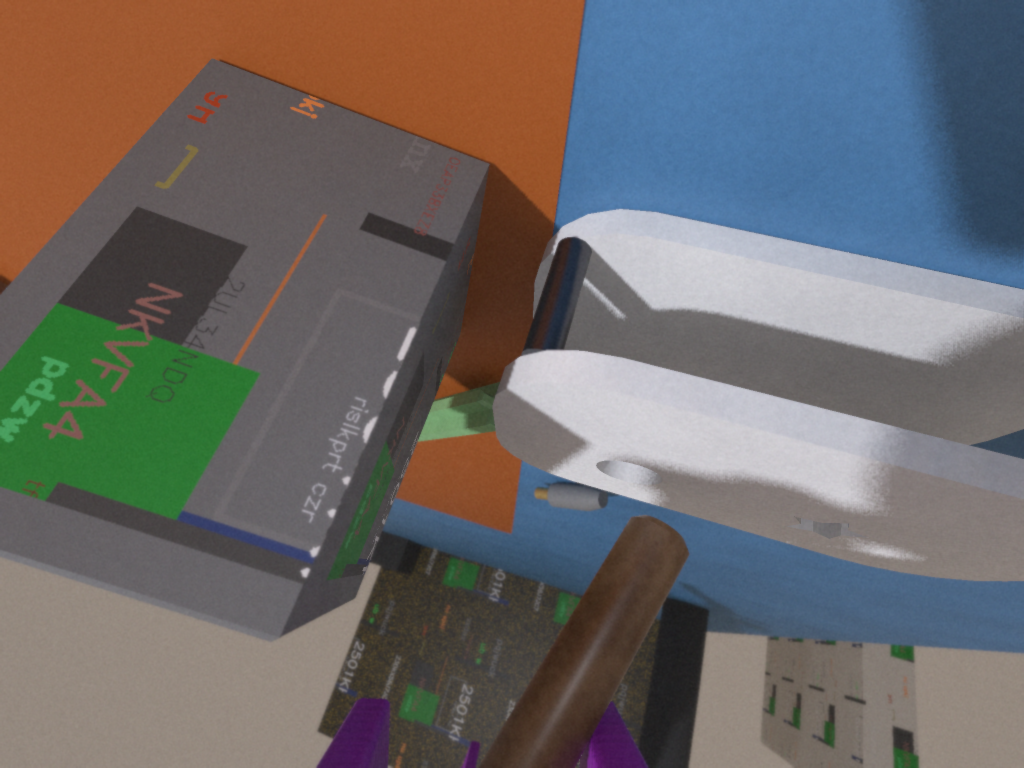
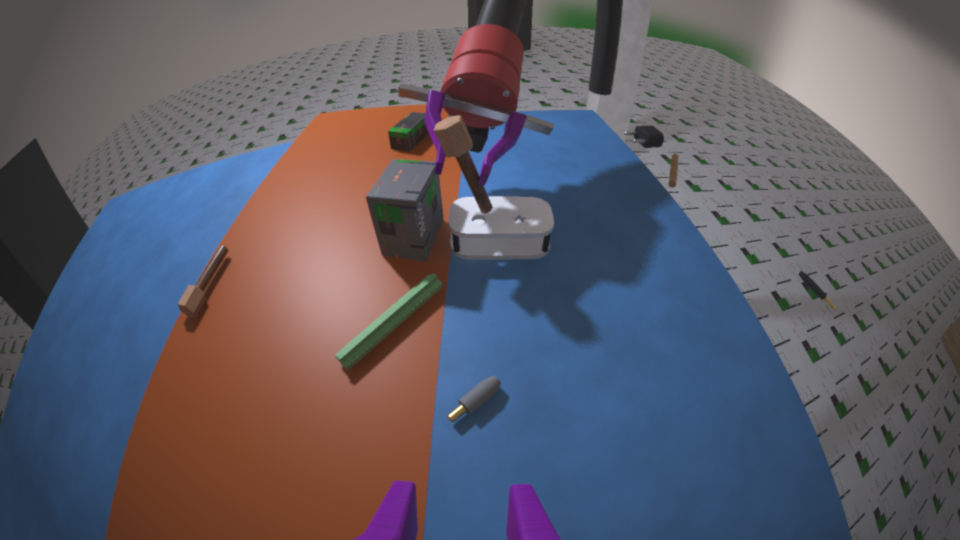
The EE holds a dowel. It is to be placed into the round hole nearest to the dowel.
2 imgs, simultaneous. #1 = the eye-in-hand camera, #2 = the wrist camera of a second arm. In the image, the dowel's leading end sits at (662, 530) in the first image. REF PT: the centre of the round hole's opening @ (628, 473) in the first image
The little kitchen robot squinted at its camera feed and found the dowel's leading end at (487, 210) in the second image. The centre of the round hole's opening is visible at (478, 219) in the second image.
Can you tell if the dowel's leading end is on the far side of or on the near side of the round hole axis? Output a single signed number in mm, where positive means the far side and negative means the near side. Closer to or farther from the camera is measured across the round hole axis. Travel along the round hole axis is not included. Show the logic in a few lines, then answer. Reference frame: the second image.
The second image: tip at (487, 210), round hole at (478, 219)
The first image: tip at (662, 530), round hole at (628, 473)
Let g be the gap along the axis, d the offset away from the second image's camera, and s the offset to the right in the second image
s ≈ 6.3 mm
In the second image it looks 6.7 mm out along the axis: 0.76 g + 0.65 d - 0.01 s = 6.7
In the first image it looks 7.1 mm out along the axis: 0.96 g - 0.28 d + 0.04 s = 7.1
Solving: g = 7.6 mm, d = 1.5 mm
So: +1.5
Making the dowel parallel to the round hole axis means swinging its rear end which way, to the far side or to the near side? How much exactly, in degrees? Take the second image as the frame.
near side, 3 deg
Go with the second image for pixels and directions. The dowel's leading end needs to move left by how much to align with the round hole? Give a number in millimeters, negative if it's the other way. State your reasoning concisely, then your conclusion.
Tip at (487, 210), round hole at (478, 219)
Gap along the axis ≈ 7.6 mm
Pushed straight in, it lands at (487, 218)
Its miss has a component of 8.5 px right
Scale that way ≈ 1.35 px/mm
Offset = 8.5 / 1.35 = 6.3 mm
So: +6.3
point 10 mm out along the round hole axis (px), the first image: (616, 534)
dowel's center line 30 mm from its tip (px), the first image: (550, 725)
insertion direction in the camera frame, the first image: [0.29, -0.87, 0.39]
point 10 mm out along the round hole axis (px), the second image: (478, 208)
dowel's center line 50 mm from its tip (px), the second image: (461, 153)
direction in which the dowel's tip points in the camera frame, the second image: [0.35, 0.66, 0.67]
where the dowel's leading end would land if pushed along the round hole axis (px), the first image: (670, 481)
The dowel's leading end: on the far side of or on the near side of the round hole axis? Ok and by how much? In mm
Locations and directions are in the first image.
near side, 0.3 mm
